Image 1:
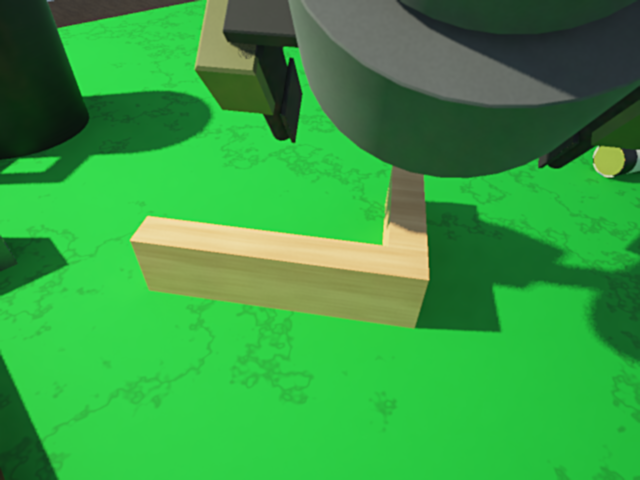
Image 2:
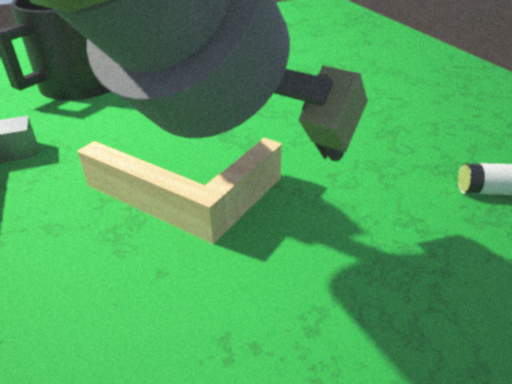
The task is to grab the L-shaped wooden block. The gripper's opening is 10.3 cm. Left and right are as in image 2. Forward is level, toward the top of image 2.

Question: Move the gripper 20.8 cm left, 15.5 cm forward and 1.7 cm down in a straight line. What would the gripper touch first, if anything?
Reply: The mug
